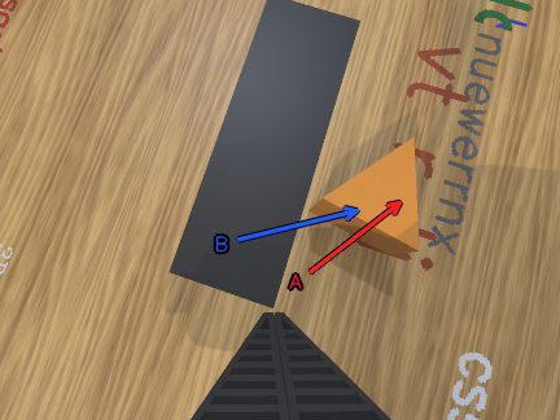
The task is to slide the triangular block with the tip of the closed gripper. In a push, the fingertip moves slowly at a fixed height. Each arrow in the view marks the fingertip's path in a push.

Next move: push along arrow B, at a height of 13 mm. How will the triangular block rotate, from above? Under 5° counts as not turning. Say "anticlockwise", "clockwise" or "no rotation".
clockwise
